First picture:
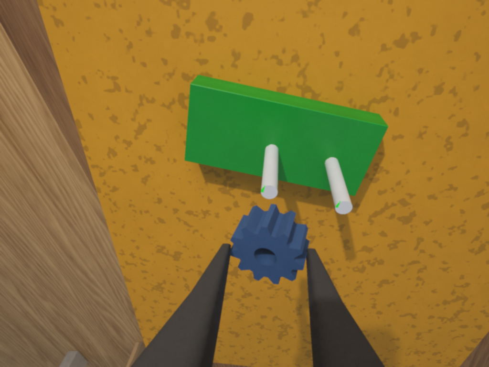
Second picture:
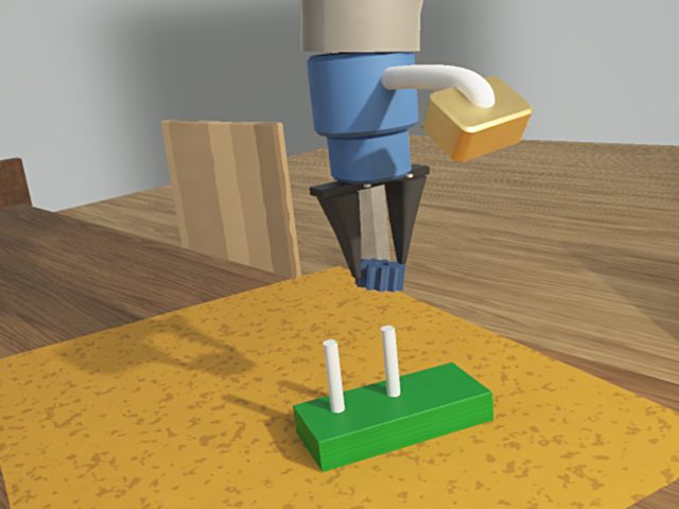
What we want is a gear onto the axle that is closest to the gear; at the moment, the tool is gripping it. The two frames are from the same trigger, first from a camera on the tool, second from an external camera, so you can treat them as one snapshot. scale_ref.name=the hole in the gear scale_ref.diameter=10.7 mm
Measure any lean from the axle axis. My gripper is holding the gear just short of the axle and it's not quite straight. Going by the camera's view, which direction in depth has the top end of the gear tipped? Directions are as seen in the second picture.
Away from the camera
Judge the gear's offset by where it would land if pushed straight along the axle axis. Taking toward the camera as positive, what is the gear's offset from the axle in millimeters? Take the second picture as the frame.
1.3 mm
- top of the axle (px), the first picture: (269, 192)
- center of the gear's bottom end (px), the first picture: (274, 232)
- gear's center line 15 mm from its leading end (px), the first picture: (266, 254)
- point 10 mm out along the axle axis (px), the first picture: (268, 202)
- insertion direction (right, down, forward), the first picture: [0.09, -0.55, 0.83]
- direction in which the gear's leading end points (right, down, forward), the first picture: [0.30, -0.52, 0.80]
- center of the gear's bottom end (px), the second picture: (379, 286)
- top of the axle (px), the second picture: (387, 328)
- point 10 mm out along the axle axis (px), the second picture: (386, 315)
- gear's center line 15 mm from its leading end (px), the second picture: (381, 265)
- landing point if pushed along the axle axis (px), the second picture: (383, 329)
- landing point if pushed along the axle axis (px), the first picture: (275, 193)
